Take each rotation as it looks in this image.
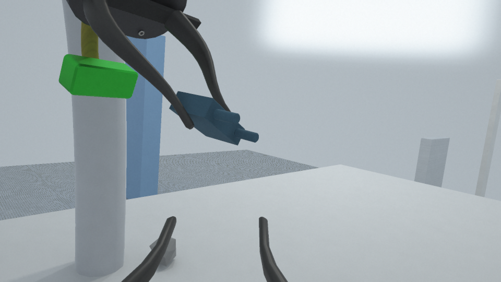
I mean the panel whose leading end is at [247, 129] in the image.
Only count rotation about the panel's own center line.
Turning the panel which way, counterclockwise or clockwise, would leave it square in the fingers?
Counterclockwise
